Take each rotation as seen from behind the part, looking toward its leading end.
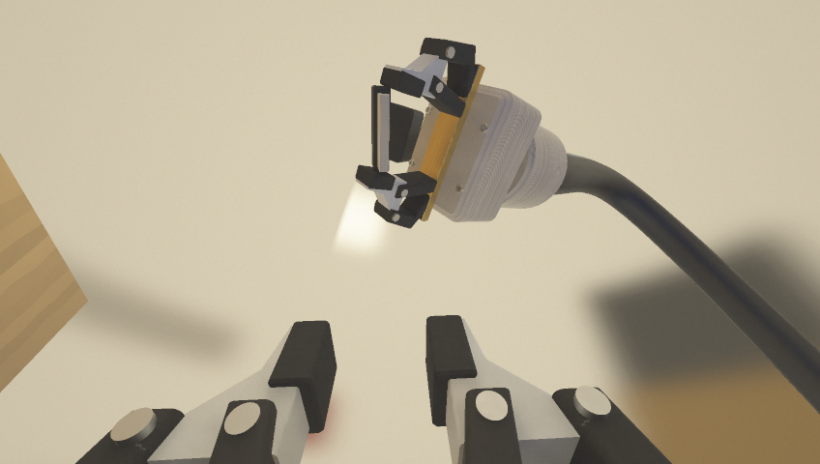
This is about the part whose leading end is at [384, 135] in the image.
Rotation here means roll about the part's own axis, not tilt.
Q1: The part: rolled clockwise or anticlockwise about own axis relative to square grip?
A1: Clockwise
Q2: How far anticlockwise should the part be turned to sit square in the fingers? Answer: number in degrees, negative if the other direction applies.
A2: 15.6
